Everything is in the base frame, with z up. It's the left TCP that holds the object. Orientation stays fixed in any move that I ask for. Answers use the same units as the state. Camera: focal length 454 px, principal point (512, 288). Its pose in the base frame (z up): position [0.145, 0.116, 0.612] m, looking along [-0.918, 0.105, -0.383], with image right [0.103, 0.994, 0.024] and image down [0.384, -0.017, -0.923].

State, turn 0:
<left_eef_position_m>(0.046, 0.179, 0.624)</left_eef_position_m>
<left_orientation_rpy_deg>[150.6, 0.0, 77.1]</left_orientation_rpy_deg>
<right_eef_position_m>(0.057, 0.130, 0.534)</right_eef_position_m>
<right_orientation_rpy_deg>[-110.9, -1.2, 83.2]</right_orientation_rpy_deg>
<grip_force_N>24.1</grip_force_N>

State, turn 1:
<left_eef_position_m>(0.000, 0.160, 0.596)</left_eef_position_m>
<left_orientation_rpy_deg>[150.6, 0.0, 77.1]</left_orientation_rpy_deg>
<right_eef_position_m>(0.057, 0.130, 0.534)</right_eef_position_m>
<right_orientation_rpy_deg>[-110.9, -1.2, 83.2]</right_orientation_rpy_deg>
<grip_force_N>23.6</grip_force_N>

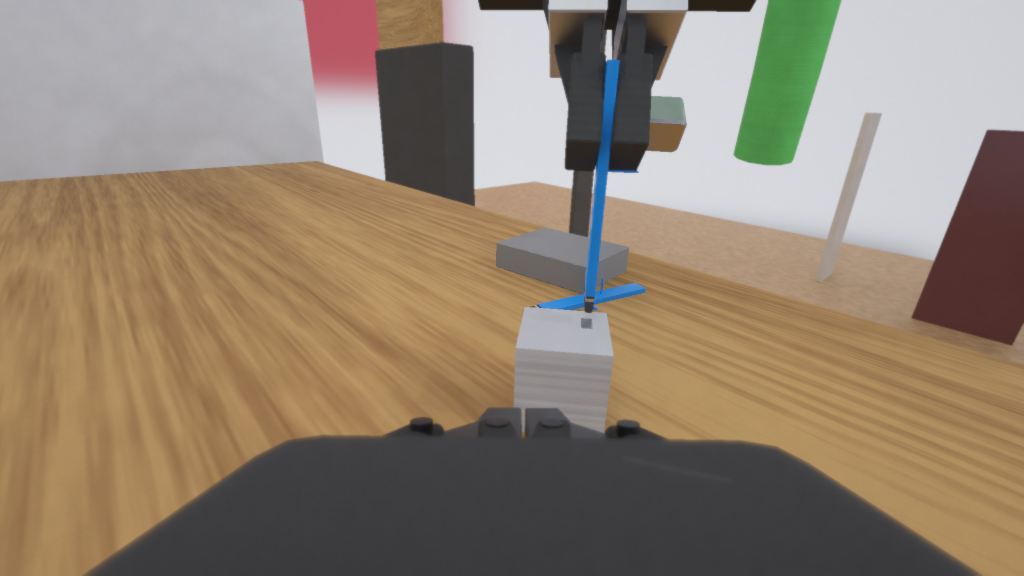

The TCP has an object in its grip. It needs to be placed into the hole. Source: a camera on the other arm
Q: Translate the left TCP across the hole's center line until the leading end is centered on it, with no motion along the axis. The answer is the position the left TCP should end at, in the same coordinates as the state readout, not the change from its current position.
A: (0.000, 0.160, 0.596)
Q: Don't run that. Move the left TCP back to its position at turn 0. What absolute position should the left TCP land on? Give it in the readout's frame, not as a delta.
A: (0.046, 0.179, 0.624)
